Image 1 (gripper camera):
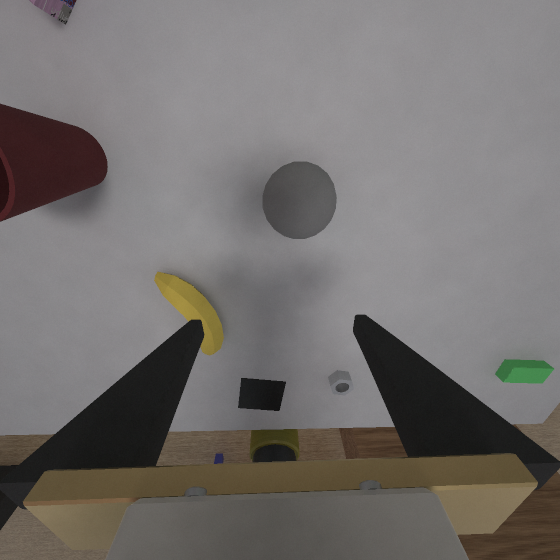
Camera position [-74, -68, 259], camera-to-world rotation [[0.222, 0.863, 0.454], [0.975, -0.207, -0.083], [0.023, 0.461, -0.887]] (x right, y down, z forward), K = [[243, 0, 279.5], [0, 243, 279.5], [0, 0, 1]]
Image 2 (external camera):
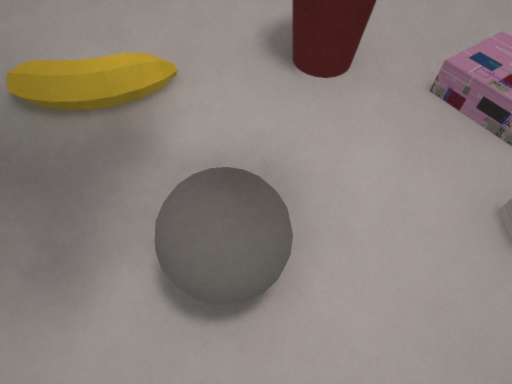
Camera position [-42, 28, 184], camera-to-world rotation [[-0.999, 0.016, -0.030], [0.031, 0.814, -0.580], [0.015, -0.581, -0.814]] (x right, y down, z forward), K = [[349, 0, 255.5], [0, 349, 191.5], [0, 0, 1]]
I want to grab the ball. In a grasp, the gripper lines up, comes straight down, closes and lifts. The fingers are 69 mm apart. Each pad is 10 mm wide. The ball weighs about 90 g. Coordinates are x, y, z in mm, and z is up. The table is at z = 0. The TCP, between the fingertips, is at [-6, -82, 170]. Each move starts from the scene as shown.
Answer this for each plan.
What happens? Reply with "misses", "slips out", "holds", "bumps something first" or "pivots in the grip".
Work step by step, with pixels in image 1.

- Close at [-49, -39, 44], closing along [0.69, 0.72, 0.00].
Open fingertips: [278, 154] and [347, 201]
Their height above the table: 44 mm
Way in: clear.
The fingers overlap it by 16 mm from their tips.
They meet a corner or a slope.
That's too steep for friction to hold.
Answer: slips out

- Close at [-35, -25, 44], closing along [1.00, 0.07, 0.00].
Open fingertips: [326, 147] and [341, 230]
Their height above the table: 44 mm
Way in: clear.
The fingers overlap it by 10 mm from their tips.
They meet a corner or a slope.
That's too steep for friction to hold.
Answer: slips out
